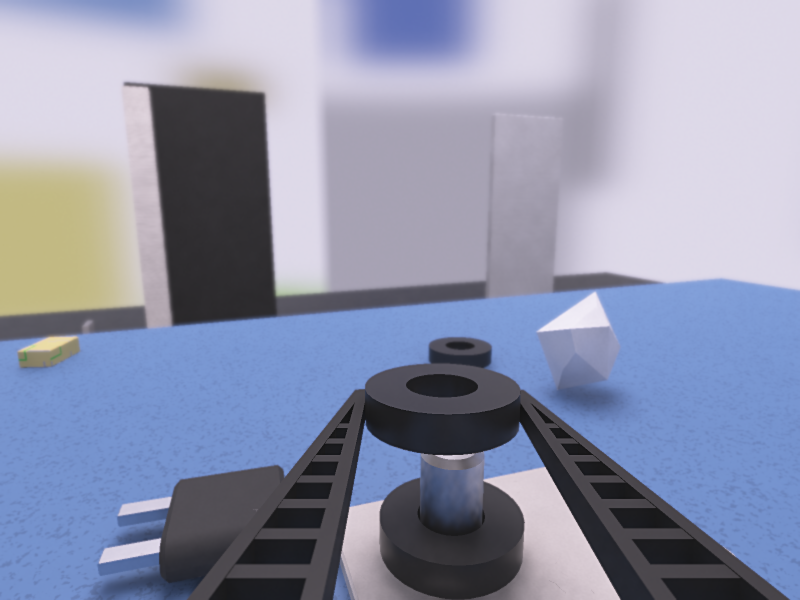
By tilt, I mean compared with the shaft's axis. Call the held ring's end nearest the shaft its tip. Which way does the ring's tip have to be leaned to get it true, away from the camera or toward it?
Away
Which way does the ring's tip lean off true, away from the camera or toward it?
Toward
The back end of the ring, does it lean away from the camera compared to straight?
Yes
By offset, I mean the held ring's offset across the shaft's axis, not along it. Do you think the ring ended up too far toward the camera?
Yes
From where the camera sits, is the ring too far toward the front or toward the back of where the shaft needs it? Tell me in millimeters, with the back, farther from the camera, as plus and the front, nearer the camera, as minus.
-3 mm
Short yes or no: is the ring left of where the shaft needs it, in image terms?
Yes
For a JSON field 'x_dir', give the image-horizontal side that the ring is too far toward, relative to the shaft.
left
